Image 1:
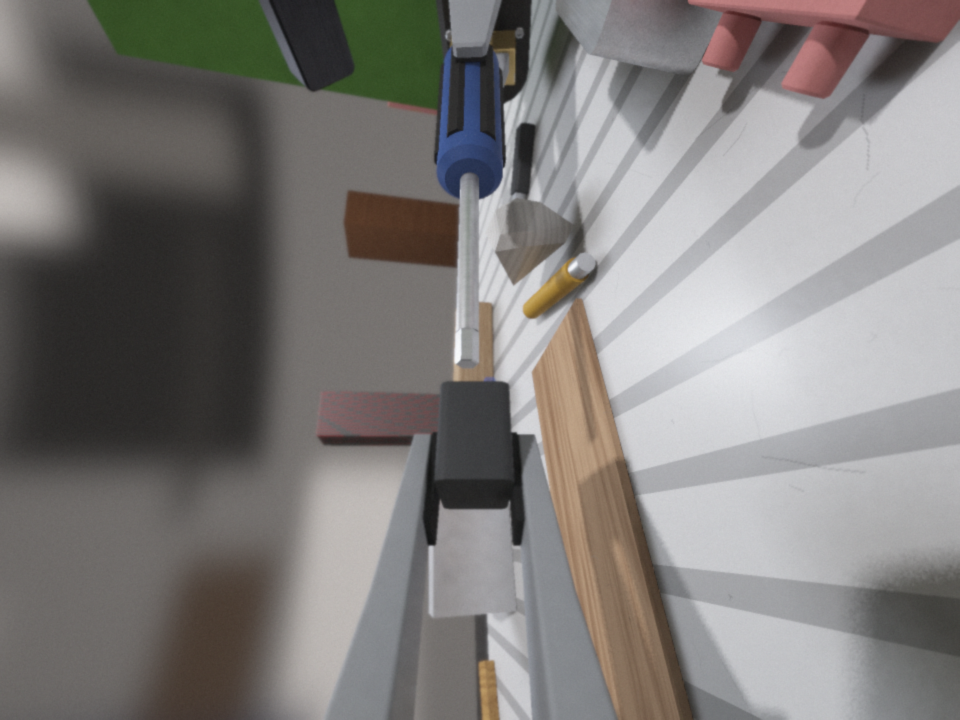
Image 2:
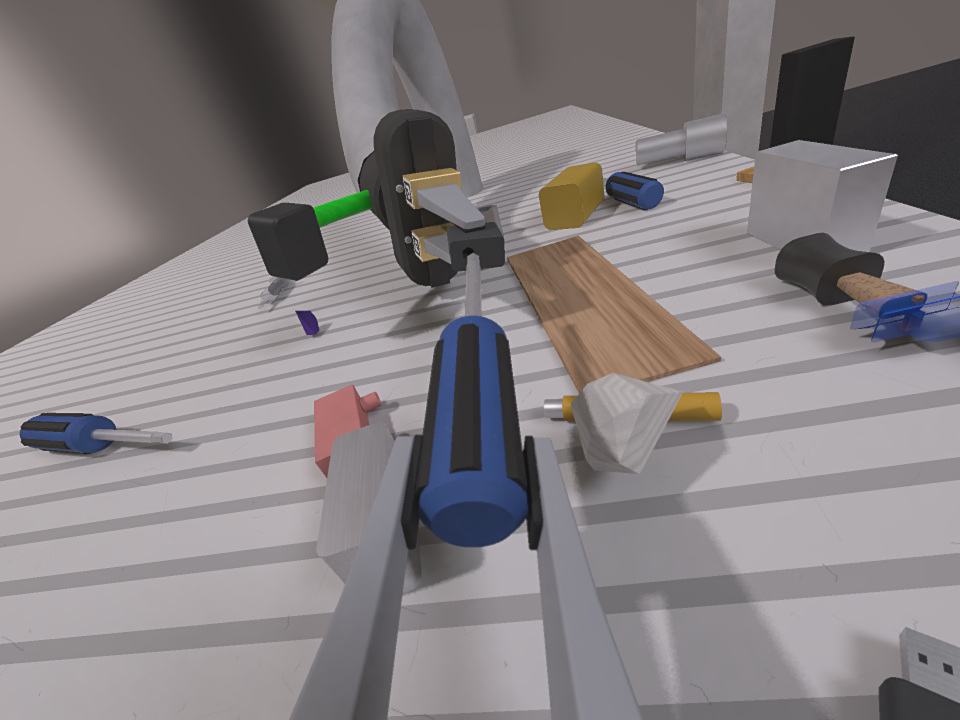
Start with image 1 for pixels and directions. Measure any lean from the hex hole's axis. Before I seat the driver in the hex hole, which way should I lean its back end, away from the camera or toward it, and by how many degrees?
Away from the camera, by 7 degrees.
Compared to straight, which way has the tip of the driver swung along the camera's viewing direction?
Away from the camera
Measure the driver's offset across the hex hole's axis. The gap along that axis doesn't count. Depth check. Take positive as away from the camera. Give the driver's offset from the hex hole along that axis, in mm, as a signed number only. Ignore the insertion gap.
+1
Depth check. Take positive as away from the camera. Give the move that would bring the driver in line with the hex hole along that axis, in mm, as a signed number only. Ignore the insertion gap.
-1
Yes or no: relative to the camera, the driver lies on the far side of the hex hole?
Yes
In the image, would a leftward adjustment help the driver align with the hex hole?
No
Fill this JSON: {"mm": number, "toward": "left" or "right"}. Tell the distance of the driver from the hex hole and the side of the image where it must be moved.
{"mm": 1, "toward": "right"}
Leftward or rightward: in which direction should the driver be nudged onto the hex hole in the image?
Rightward
